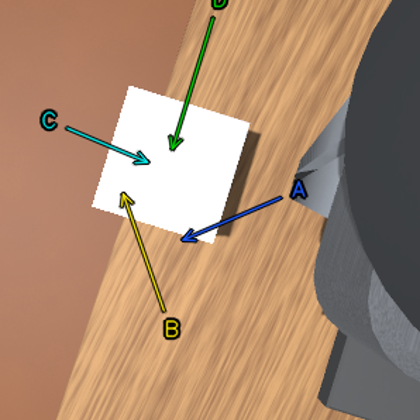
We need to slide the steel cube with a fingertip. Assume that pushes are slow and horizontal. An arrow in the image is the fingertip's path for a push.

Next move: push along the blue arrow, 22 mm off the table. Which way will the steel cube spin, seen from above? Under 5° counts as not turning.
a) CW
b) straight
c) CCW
a
